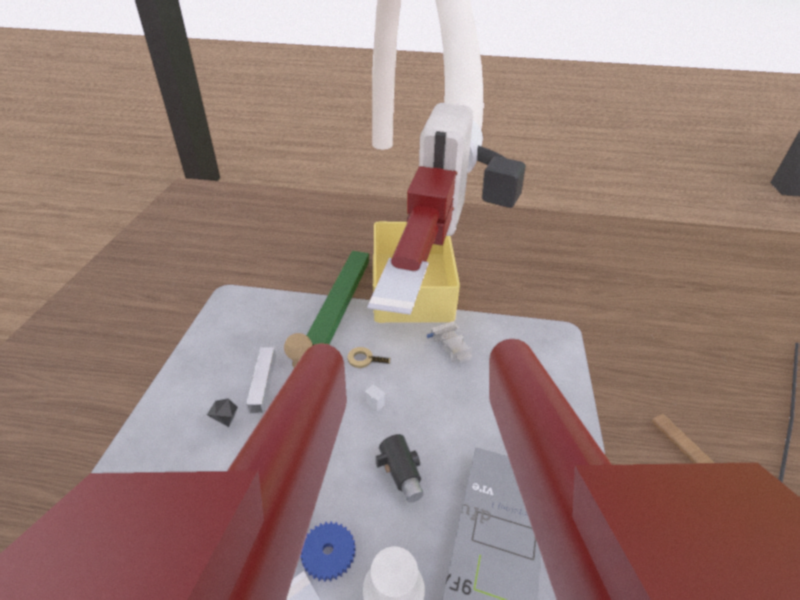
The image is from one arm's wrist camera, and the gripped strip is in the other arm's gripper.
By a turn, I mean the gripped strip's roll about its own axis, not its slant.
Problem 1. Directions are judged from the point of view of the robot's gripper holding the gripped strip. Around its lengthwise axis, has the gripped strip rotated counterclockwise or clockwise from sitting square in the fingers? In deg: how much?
Clockwise, 4°
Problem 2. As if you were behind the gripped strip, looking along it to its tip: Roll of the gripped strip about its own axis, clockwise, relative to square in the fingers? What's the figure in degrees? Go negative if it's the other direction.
4
